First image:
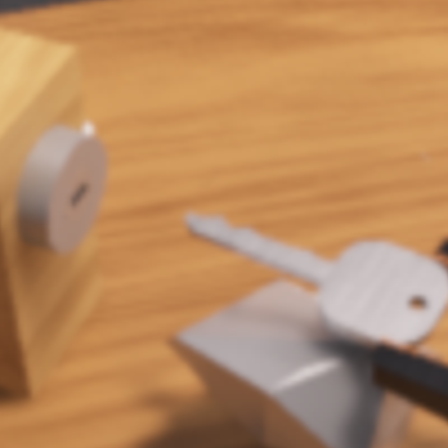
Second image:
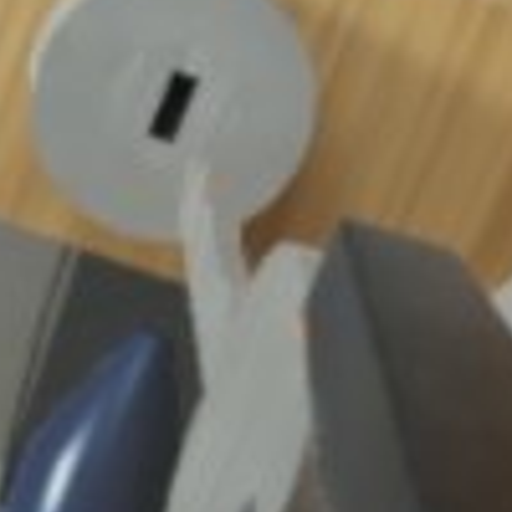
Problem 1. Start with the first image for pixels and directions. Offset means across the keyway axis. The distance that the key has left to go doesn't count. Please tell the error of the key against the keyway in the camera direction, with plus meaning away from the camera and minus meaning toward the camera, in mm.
+0.9 mm
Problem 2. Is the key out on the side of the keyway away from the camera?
Yes
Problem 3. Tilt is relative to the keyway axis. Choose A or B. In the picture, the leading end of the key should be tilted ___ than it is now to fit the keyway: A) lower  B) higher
A
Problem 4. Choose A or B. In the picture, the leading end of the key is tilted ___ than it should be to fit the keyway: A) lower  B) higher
B
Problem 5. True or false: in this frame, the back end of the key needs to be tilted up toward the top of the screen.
True
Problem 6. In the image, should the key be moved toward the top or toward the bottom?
Bottom
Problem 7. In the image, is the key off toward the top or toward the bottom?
Top
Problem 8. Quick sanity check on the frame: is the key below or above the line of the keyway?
Above
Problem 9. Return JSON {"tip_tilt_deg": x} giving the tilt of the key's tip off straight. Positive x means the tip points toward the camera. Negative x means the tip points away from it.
{"tip_tilt_deg": -3}
